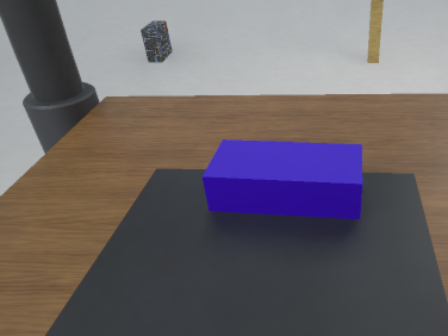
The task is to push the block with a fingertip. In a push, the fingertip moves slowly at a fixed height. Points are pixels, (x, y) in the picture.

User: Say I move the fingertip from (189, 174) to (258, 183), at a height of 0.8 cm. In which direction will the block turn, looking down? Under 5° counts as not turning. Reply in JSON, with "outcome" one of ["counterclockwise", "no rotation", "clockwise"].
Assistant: {"outcome": "no rotation"}

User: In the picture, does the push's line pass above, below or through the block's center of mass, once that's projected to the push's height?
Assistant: Through it

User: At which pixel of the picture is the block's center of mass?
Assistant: (287, 177)
